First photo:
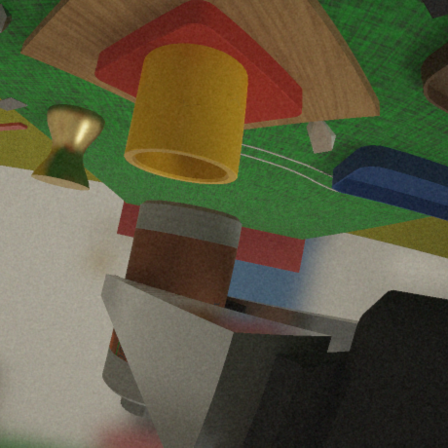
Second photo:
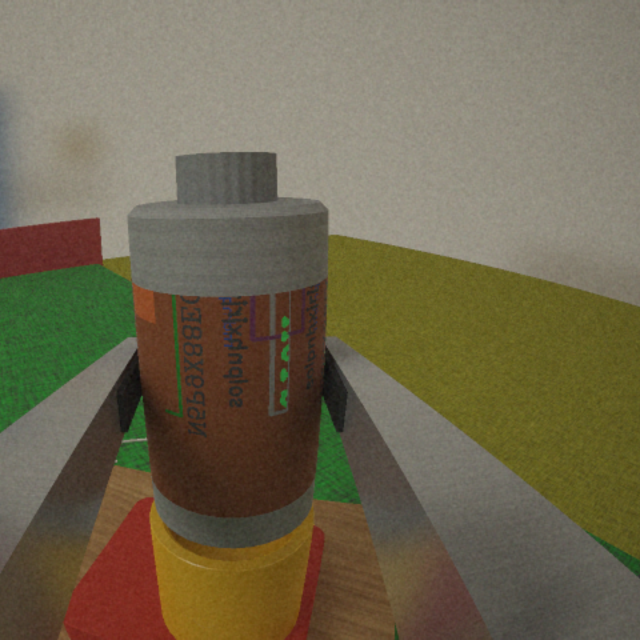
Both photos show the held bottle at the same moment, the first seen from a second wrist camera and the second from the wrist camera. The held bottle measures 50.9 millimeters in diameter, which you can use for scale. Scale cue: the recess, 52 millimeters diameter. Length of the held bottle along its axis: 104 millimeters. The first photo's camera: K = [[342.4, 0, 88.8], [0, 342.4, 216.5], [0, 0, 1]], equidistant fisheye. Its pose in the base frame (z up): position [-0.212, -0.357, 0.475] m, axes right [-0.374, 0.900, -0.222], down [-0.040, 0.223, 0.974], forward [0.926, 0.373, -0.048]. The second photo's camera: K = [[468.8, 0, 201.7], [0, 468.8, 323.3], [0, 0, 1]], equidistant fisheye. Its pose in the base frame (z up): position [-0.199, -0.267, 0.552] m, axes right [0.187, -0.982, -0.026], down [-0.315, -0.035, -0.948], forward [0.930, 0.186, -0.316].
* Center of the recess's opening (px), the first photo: (180, 168)
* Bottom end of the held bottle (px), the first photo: (191, 211)
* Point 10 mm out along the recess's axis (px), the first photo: (176, 185)
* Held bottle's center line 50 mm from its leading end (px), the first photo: (170, 311)
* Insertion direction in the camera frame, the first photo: [0.22, -0.97, 0.05]
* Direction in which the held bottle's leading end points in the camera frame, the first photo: [0.21, -0.98, 0.04]
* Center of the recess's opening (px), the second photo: (232, 510)
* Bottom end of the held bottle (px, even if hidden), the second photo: (233, 497)
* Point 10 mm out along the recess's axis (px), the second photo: (232, 490)
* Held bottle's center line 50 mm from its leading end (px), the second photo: (231, 355)
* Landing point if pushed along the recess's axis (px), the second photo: (233, 549)
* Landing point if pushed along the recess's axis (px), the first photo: (200, 163)
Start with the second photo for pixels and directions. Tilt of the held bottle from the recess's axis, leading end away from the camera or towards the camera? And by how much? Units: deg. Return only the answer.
0°
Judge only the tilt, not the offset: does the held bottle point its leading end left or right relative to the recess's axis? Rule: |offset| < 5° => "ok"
ok
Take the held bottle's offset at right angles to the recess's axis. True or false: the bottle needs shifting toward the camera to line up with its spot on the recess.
False
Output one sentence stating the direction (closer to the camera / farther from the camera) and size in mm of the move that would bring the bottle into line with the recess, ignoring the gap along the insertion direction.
Move it 21.5 mm farther from the camera.
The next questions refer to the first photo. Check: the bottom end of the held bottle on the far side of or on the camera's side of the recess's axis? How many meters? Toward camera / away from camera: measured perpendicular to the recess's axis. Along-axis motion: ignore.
Camera's side, 0.0190 m
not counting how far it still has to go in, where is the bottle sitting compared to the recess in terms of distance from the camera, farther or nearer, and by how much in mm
nearer, 19.0 mm
